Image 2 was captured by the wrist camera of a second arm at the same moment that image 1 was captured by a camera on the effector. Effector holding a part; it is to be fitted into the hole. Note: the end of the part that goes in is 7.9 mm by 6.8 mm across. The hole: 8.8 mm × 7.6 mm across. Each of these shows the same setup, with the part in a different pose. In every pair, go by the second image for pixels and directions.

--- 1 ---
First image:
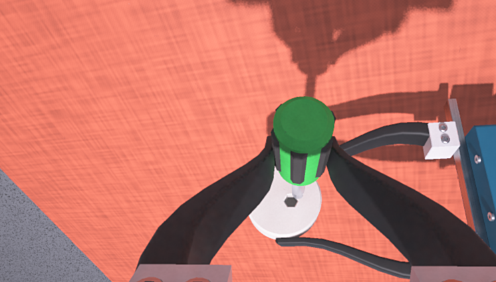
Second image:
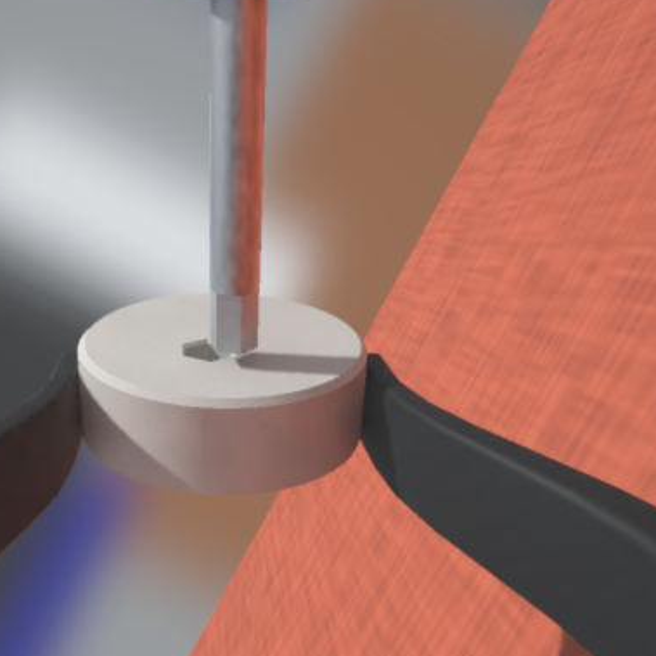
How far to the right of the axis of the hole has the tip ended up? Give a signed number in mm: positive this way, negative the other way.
4.0
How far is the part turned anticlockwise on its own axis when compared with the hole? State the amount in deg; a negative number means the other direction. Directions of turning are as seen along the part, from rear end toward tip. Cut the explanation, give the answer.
12
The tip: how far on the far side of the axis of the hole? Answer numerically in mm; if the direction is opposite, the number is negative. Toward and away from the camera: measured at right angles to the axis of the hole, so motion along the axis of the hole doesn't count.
-4.2
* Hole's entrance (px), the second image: (209, 349)
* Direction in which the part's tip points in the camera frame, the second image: [0.01, 0.91, 0.41]

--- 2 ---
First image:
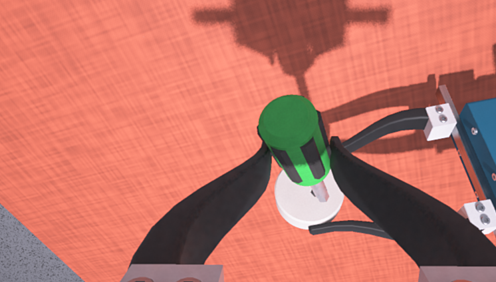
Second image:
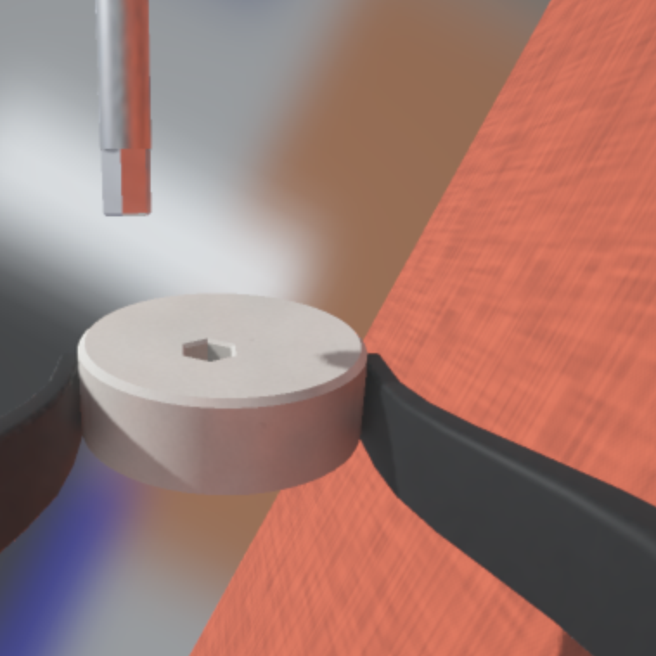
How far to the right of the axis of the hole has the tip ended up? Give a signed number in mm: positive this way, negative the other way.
-12.9
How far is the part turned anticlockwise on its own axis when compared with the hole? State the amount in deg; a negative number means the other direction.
-9
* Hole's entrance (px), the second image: (209, 349)
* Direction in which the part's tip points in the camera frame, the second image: [0.01, 0.98, 0.20]

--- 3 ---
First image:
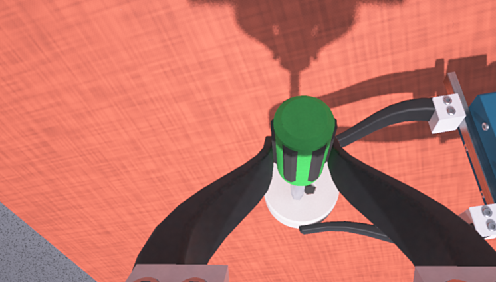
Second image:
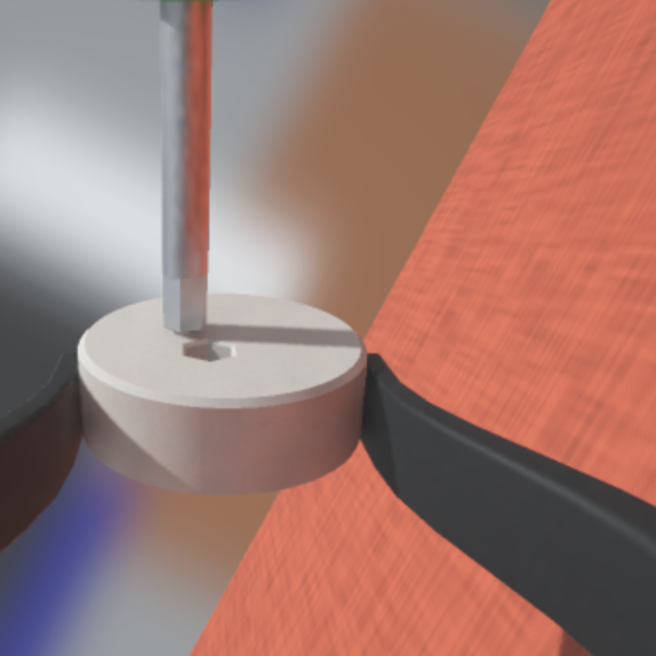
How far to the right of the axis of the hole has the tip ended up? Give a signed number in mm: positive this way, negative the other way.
-4.1
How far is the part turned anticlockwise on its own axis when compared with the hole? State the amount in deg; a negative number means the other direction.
-14
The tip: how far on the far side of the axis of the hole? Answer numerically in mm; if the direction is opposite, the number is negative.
8.4
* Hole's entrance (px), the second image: (209, 349)
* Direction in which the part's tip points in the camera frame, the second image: [0.00, 0.91, 0.41]

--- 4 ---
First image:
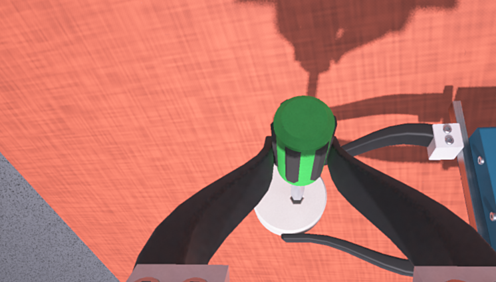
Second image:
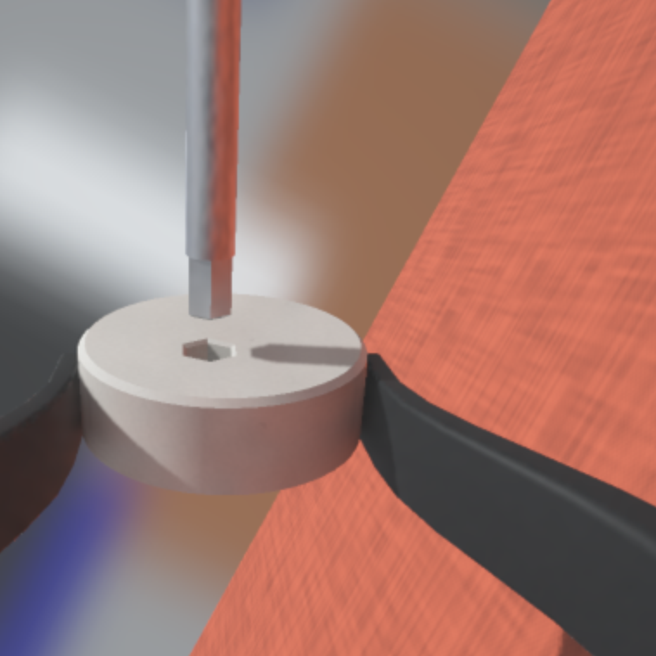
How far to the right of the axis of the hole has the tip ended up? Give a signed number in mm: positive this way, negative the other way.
0.0
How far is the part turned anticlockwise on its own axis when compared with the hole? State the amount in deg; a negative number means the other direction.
0
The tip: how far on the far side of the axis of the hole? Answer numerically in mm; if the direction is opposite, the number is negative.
0.0
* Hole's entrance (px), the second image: (209, 349)
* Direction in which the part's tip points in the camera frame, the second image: [0.00, 0.91, 0.41]
